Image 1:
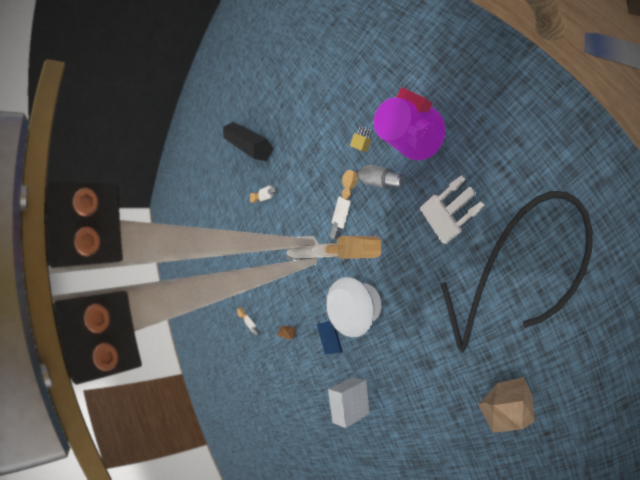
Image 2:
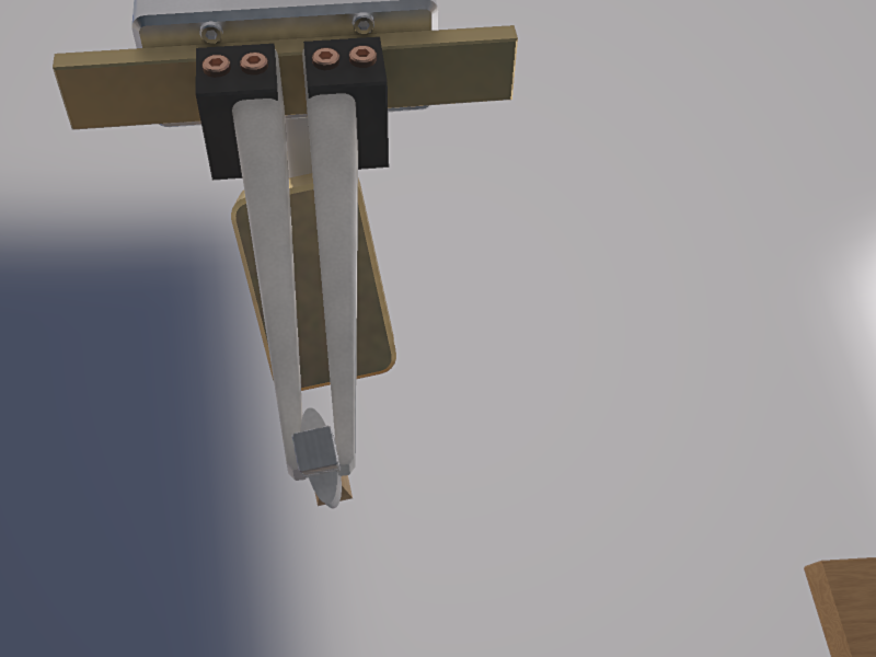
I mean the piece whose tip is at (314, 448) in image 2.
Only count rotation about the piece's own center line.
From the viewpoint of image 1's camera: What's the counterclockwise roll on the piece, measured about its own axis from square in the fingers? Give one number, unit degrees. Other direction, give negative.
-7
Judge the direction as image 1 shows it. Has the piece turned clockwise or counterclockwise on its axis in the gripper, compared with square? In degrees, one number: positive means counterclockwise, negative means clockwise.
-7
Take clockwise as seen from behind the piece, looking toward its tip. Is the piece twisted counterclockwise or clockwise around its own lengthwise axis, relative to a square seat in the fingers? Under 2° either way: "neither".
clockwise
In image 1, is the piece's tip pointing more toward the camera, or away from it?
away
